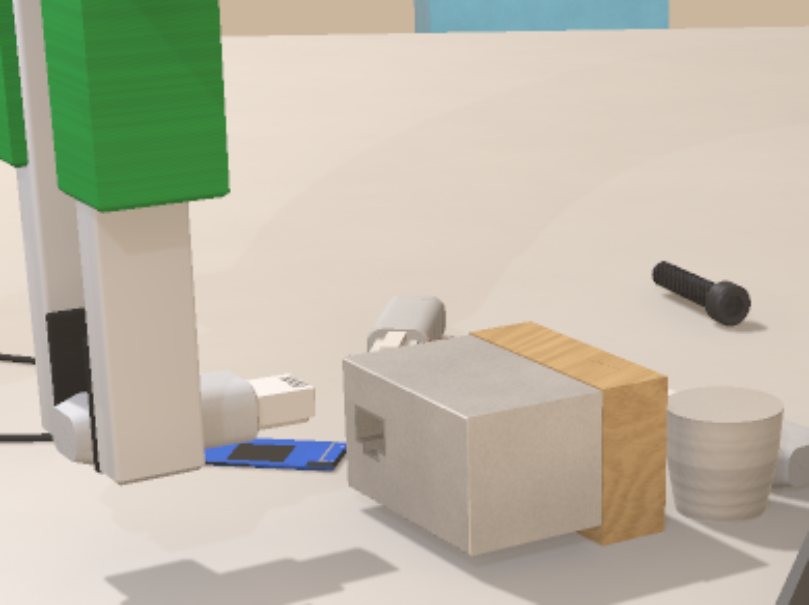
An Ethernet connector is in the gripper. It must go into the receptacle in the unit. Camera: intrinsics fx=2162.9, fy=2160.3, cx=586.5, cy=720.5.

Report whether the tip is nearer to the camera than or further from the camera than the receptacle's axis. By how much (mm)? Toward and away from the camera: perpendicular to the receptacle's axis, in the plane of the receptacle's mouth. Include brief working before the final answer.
Tip at (303, 394), receptacle at (370, 429)
Gap along the axis ≈ 14.5 mm
Pushed straight in, it lands at (360, 384)
Its miss has a component of 0.1 px nearer to the camera
Scale that way ≈ 2.03 px/mm
Offset = 0.1 / 2.03 = 0.0 mm
=> 0.0 mm

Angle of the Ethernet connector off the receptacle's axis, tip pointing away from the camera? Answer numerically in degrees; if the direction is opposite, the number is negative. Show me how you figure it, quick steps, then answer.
Tip at (303, 394)
50 mm back along its center line: (89, 430)
If it were straight, that would be at (90, 434)
The difference has a component of 0.6 px nearer to the camera
At about 1.67 px/mm, that's 0.6 / 1.67 = 0.4 mm
Its rear end leans asin(0.4 / 50) = 0° that way
=> 0

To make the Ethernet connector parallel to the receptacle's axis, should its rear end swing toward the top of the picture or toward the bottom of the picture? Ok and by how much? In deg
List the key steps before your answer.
Tip at (303, 394)
50 mm back along its center line: (89, 430)
If it were straight, that would be at (90, 434)
The difference has a component of 4.0 px toward the top of the picture
At about 4.86 px/mm, that's 4.0 / 4.86 = 0.8 mm
Its rear end leans asin(0.8 / 50) = 1° that way, so its tip points toward the bottom of the picture
=> 1 degree down

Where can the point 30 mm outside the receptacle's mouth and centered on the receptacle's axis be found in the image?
(249, 453)

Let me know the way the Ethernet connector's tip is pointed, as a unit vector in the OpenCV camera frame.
[0.82, -0.23, 0.52]

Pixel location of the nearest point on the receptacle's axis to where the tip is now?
(312, 441)

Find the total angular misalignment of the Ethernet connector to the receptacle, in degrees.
1
